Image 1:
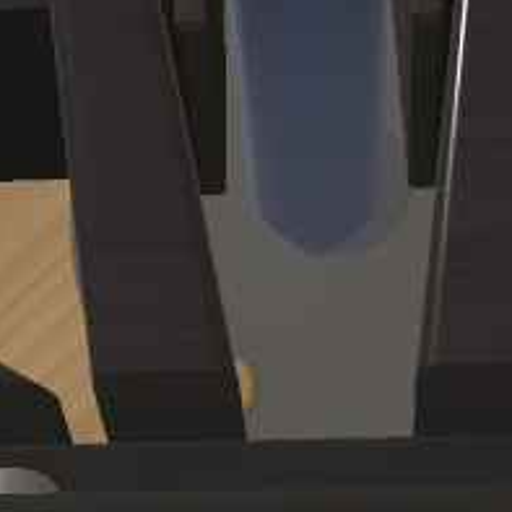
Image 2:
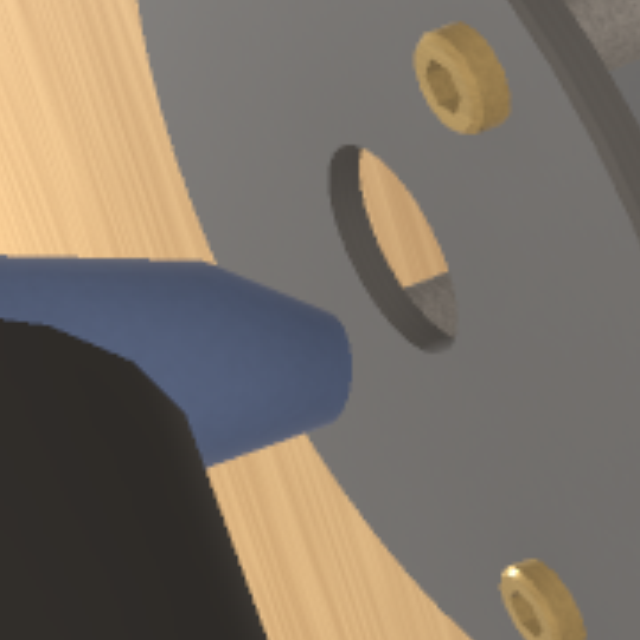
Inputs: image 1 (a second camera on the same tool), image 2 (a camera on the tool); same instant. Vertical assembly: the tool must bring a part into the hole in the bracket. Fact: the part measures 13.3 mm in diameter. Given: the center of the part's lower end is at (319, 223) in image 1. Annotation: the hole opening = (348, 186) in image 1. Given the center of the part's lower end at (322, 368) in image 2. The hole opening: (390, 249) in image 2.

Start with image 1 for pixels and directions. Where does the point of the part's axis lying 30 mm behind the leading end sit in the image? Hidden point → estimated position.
(310, 50)
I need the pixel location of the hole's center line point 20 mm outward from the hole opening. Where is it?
(275, 129)
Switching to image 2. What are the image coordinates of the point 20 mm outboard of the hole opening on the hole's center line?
(89, 365)
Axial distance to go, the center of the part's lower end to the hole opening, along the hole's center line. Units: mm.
7.8 mm
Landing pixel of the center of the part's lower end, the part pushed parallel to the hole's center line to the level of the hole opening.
(444, 322)
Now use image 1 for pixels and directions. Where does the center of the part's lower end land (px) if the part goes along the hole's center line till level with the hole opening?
(346, 243)
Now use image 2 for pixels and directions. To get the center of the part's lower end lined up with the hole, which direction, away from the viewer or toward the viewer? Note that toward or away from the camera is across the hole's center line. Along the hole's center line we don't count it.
away
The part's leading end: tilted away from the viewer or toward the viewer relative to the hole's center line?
away
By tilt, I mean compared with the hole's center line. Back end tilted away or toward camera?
toward
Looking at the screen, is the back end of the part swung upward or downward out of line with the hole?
upward
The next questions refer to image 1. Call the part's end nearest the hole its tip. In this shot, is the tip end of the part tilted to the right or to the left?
It's tilted to the left.
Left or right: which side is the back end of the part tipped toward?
Right
